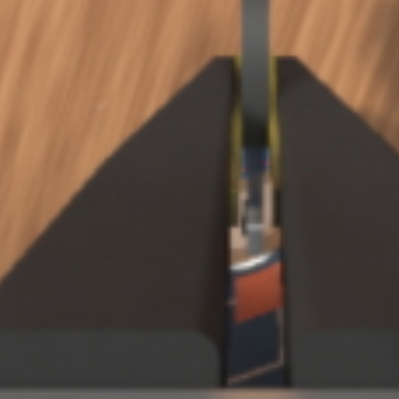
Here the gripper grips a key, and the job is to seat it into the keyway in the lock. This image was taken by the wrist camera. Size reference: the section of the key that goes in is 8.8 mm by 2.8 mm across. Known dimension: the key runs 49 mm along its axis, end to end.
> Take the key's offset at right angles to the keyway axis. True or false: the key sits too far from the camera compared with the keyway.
False
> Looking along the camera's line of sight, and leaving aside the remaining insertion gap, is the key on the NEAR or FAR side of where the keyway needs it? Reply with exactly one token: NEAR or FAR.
NEAR
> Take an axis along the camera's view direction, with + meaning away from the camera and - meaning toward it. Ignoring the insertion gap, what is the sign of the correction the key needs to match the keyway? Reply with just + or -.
+
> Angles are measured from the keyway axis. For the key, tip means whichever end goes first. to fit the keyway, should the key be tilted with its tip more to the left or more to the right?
right
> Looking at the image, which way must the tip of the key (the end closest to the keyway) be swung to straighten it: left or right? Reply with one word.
right
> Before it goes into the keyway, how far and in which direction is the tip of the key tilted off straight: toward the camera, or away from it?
9° away from the camera
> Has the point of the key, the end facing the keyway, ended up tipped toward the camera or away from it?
Away from it
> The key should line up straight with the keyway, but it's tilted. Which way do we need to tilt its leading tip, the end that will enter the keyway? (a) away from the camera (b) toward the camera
b
